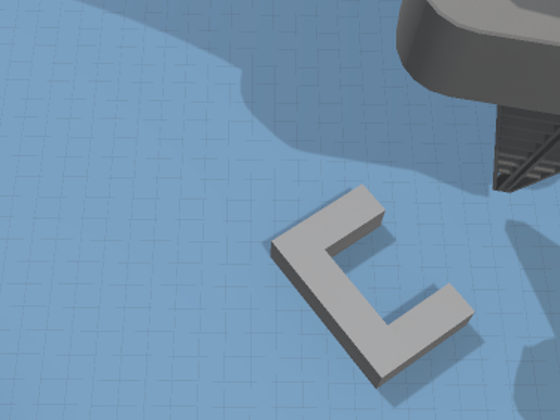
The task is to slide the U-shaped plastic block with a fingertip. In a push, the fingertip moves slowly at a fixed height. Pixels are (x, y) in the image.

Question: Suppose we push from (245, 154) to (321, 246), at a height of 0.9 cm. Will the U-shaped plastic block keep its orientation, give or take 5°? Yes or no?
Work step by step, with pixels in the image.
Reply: In the image, it goes mostly down.
The center of mass is at (359, 289).
The push's line passes through the center of mass.
Pushing down, through the center of mass, slides it with almost no turn.
Answer: Yes
